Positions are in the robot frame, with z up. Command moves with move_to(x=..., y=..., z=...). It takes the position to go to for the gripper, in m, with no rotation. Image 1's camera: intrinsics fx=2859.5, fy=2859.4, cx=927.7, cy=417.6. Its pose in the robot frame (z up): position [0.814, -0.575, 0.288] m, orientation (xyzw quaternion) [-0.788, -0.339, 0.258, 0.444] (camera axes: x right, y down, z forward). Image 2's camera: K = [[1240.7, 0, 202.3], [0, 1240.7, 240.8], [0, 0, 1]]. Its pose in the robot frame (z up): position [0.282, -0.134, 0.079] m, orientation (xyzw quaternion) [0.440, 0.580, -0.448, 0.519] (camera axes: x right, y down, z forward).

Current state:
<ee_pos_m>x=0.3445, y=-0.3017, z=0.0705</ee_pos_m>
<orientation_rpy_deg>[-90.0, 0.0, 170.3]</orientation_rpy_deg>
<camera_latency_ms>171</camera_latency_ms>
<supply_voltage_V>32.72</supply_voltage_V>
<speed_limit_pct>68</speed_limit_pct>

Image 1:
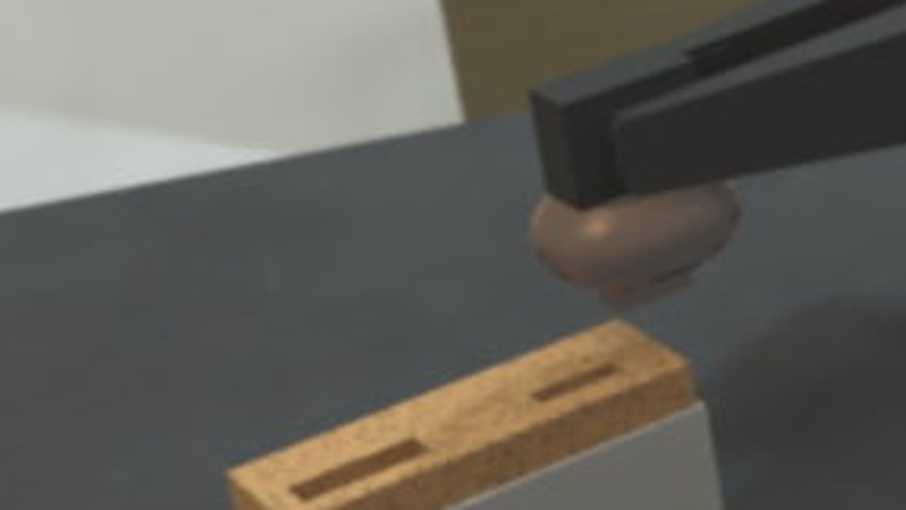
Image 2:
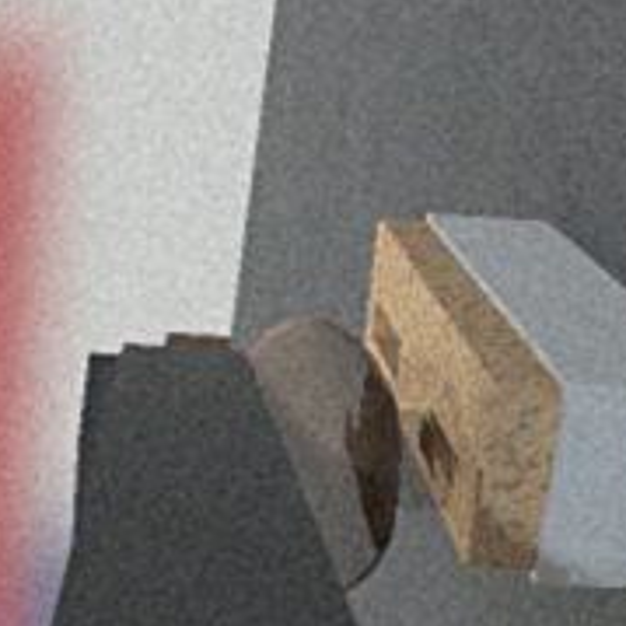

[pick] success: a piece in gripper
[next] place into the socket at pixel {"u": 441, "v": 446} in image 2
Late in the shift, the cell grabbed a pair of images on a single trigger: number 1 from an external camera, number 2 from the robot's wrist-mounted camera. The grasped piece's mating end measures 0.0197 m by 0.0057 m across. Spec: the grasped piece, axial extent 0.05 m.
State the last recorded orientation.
[-90.0, 0.0, 170.3]
